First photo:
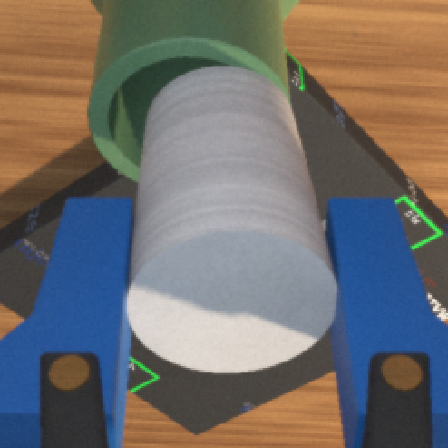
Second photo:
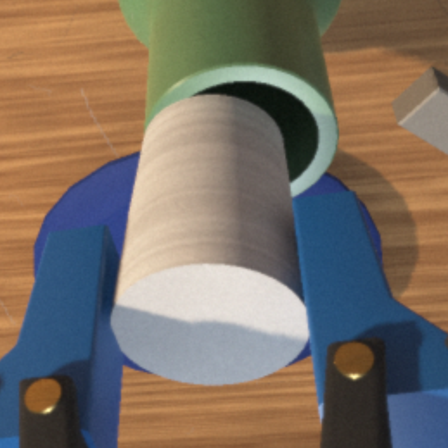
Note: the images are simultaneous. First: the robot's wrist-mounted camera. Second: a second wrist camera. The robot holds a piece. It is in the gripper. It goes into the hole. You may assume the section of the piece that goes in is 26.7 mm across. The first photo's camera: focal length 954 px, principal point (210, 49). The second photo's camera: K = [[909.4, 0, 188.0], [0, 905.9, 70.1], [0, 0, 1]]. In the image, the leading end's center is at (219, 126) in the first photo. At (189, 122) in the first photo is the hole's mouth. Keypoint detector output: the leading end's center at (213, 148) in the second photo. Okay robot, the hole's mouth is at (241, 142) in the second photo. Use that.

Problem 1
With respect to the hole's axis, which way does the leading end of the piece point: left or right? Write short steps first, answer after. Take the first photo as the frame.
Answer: Leading end at (219, 126)
30 mm back along its center line: (229, 264)
If it were straight, that would be at (221, 268)
The difference has a component of 8.2 px right
At about 7.16 px/mm, that's 8.2 / 7.16 = 1.1 mm
Its tail end leans asin(1.1 / 30) = 2° that way, so its leading end points left
Answer: Left

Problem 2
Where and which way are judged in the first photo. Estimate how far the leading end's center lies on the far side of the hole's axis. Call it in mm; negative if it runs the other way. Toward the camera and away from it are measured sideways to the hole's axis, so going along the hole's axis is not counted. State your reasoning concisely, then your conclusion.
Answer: The first photo: leading end at (219, 126), hole at (189, 122)
The second photo: leading end at (213, 148), hole at (241, 142)
Let g be the gap along the axis, d the offset away from the first photo's camera, and s the offset to the right in the first photo
s ≈ 5.0 mm
In the first photo it looks 0.5 mm out along the axis: 0.66 g + 0.75 d - 0.02 s = 0.5
In the second photo it looks 0.7 mm out along the axis: 0.66 g - 0.75 d + 0.07 s = 0.7
Solving: g = 0.7 mm, d = 0.2 mm
Answer: 0.2

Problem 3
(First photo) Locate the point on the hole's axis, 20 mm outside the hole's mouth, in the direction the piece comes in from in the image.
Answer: (187, 210)

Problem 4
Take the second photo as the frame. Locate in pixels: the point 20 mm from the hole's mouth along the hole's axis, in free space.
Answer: (247, 226)

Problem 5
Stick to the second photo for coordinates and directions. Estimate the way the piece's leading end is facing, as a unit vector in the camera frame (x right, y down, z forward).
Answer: [0.03, -0.62, 0.78]

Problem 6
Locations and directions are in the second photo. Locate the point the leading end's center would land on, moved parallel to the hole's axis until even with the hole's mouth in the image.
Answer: (212, 145)

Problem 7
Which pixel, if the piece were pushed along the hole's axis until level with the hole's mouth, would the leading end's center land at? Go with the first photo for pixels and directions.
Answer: (219, 123)
